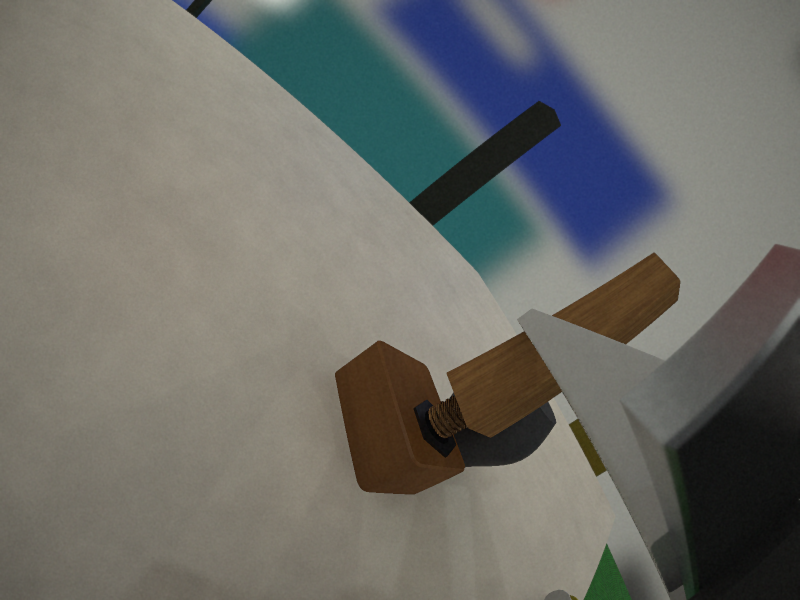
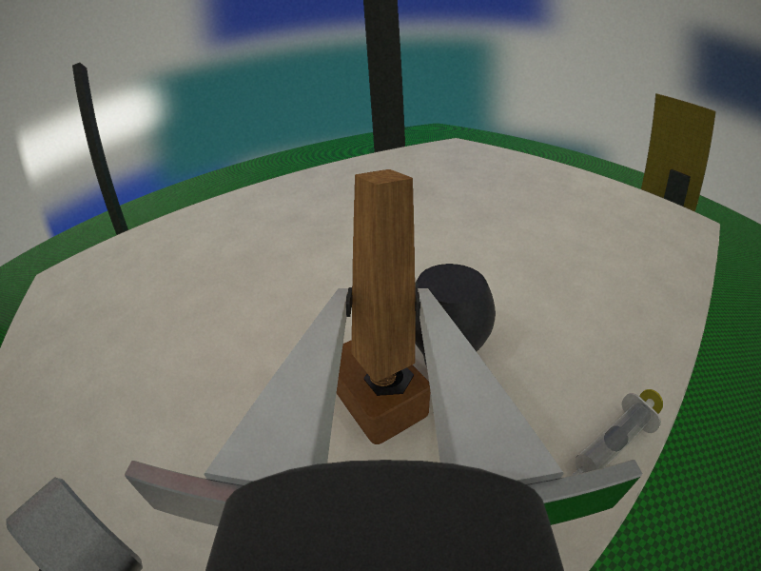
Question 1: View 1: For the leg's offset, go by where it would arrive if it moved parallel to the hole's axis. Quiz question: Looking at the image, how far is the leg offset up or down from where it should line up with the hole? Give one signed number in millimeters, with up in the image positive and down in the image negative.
+1.3 mm

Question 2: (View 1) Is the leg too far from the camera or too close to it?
Too close to the camera, by 4.2 mm.

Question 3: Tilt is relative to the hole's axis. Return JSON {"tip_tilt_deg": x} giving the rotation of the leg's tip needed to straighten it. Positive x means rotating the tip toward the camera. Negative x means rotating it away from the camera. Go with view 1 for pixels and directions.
{"tip_tilt_deg": -3}

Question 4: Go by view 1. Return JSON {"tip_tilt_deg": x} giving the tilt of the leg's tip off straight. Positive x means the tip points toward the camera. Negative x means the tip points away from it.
{"tip_tilt_deg": 3}

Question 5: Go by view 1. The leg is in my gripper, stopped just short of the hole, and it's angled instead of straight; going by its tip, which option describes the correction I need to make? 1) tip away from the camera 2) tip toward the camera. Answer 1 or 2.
1

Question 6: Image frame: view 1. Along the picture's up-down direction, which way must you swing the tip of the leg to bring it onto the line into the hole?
Downward
